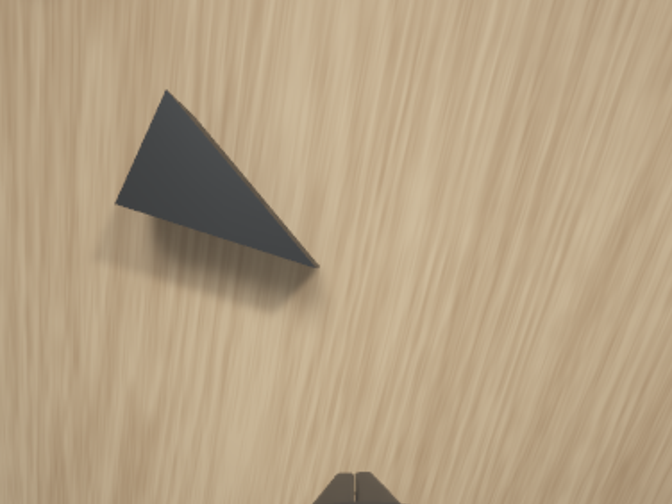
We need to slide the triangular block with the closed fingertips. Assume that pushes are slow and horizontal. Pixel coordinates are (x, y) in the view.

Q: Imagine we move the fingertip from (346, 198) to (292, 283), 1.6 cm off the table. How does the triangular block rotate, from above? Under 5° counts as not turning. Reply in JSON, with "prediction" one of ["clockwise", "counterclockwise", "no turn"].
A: {"prediction": "clockwise"}
